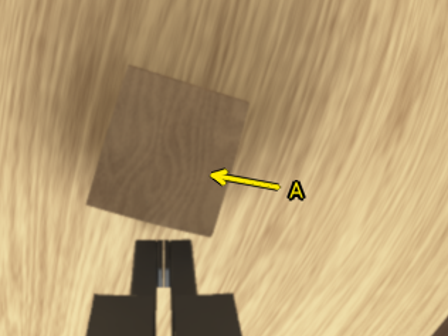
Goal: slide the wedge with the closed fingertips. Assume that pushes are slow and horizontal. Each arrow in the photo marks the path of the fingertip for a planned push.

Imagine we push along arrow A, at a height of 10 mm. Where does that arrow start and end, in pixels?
From (277, 187) to (213, 175)

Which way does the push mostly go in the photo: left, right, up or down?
left

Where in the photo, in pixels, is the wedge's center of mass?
(164, 163)

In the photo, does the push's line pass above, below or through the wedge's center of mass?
Through it

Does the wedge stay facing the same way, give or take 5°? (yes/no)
yes
